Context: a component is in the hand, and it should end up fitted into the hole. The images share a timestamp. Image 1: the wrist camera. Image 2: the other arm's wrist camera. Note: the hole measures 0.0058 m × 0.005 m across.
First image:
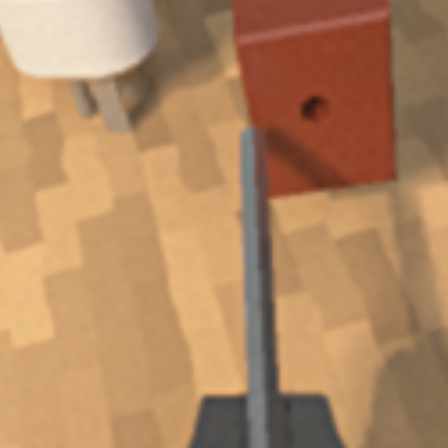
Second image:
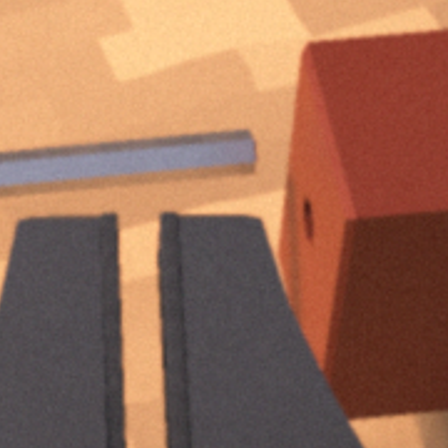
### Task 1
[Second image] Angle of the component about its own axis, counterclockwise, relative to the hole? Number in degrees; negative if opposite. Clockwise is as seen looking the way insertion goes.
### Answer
-10
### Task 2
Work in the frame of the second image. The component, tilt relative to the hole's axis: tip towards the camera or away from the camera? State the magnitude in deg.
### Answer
0°
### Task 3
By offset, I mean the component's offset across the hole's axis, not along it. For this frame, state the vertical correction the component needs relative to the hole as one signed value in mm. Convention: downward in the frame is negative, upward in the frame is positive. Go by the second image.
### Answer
-8.3 mm
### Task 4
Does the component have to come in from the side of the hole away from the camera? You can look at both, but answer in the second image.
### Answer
Yes
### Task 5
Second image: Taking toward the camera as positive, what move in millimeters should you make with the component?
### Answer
7.5 mm
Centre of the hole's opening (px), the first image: [315, 109]
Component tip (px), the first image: [252, 136]
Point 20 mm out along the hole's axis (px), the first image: [323, 187]
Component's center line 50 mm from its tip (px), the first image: [261, 363]
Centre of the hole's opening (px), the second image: [308, 220]
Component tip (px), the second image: [253, 151]
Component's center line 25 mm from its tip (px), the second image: [33, 171]
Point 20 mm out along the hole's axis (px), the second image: [127, 237]
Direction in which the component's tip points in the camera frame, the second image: [0.99, -0.09, 0.04]
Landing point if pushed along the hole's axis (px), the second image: [289, 147]
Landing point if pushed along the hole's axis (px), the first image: [251, 121]
